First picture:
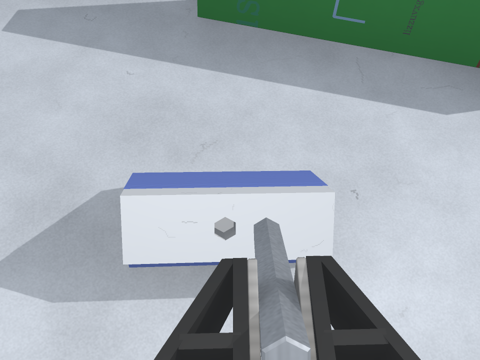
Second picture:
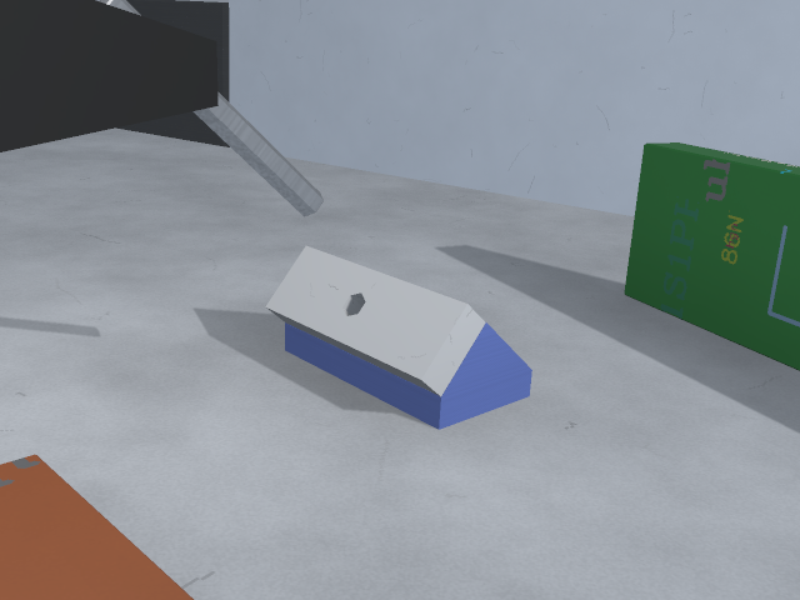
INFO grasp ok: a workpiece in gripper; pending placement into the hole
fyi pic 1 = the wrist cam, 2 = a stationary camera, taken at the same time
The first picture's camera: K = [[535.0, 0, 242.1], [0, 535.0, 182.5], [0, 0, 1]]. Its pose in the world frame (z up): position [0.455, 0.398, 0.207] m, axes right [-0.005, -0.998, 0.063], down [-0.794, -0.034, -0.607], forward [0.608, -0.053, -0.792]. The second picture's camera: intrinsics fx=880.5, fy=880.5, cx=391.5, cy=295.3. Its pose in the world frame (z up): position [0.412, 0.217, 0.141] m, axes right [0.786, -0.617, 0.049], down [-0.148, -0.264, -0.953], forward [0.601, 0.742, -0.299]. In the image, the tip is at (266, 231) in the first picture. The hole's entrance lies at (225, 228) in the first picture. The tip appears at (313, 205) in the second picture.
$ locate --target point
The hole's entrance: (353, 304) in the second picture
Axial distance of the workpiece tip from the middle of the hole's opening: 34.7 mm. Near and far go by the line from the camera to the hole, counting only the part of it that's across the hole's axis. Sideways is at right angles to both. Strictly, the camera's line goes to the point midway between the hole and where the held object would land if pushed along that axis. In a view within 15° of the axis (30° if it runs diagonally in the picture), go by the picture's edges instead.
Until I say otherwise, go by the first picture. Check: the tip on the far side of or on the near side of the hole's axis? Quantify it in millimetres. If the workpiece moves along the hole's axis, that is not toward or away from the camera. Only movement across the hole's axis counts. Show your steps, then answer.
The first picture: tip at (266, 231), hole at (225, 228)
The second picture: tip at (313, 205), hole at (353, 304)
Let g be the gap along the axis, d the offset away from the first picture's camera, and s the offset to the right in the first picture
s ≈ 10.3 mm
In the first picture it looks 2.6 mm out along the axis: 0.29 g + 0.95 d - 0.1 s = 2.6
In the second picture it looks 22.2 mm out along the axis: 0.75 g - 0.33 d - 0.58 s = 22.2
Solving: g = 34.6 mm, d = -6.7 mm
=> near side, 6.7 mm
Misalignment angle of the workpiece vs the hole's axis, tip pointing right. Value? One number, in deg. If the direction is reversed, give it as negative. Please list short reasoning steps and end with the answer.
Tip at (266, 231)
50 mm back along its center line: (279, 319)
If it were straight, that would be at (312, 329)
The difference has a component of 27.7 px left
At about 6.75 px/mm, that's 27.7 / 6.75 = 4.1 mm
Its tail end leans asin(4.1 / 50) = 5° that way, so its tip points right
=> +5
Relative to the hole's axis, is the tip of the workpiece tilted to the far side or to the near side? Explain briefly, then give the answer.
Tip at (266, 231)
50 mm back along its center line: (279, 319)
If it were straight, that would be at (312, 329)
The difference has a component of 19.0 px to the near side
At about 6.16 px/mm, that's 19.0 / 6.16 = 3.1 mm
Its tail end leans asin(3.1 / 50) = 4° that way, so its tip points to the far side
=> far side
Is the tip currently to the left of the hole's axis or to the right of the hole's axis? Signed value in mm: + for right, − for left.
+10.3
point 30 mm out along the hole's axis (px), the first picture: (232, 263)
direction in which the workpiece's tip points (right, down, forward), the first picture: [0.00, -0.17, 0.99]
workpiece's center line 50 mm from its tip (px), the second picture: (154, 51)
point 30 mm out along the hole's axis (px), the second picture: (283, 243)
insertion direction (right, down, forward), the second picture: [0.53, 0.50, 0.68]
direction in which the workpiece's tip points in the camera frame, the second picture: [0.58, 0.55, 0.61]
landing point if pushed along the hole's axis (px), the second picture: (392, 281)
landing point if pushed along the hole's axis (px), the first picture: (250, 197)
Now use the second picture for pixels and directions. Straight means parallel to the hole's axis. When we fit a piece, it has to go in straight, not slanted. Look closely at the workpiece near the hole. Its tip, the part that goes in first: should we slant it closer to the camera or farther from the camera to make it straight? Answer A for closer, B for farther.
B
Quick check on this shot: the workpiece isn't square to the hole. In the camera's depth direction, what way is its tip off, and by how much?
Toward the camera, 6°
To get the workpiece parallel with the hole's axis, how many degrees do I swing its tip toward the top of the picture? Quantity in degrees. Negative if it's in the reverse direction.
+1
